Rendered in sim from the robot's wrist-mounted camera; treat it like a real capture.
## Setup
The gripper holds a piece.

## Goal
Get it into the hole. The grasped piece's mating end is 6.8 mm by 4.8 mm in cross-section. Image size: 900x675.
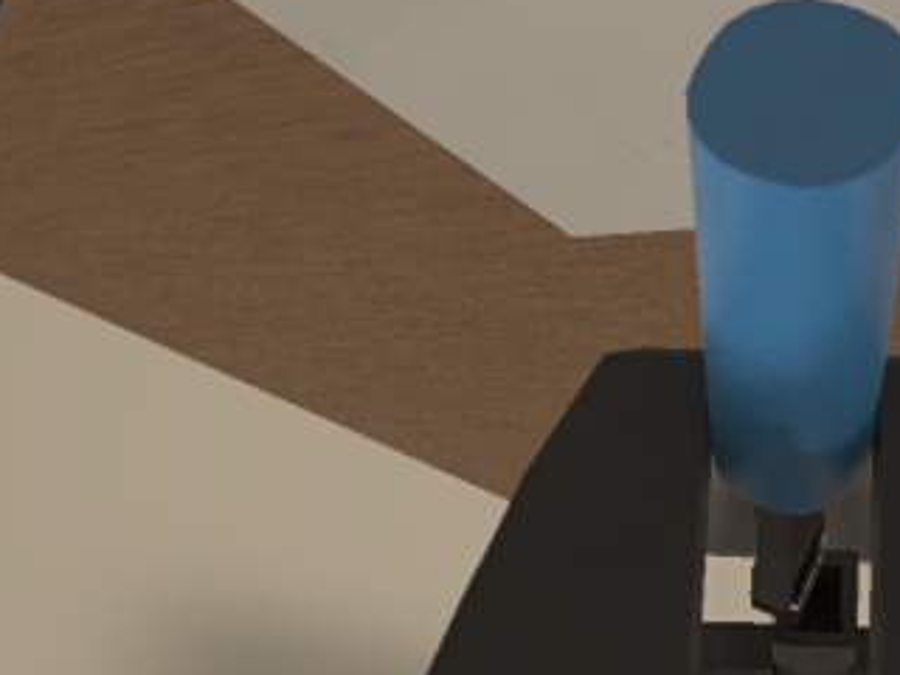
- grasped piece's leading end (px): (787, 588)
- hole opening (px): (817, 597)
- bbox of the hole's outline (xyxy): [790, 563, 842, 631]
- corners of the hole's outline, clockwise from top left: (793, 563), (842, 565), (841, 631), (790, 630)
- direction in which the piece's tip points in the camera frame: [0.01, 0.44, 0.90]
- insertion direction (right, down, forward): [0.02, 0.38, 0.93]
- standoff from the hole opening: 2.4 mm
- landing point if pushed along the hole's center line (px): (787, 596)
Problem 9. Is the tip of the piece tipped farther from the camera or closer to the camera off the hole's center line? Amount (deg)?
closer, 4°
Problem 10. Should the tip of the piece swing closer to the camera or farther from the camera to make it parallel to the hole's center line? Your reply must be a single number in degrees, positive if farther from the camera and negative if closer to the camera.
+4
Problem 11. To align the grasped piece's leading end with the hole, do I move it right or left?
right
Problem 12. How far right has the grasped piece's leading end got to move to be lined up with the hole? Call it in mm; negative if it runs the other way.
+3.0
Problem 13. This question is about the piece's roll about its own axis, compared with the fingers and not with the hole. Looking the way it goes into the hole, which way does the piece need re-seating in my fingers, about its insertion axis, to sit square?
Counterclockwise
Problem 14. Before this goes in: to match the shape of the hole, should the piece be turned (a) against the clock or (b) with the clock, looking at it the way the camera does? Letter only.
a
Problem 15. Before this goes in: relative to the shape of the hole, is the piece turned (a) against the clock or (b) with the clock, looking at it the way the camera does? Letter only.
b
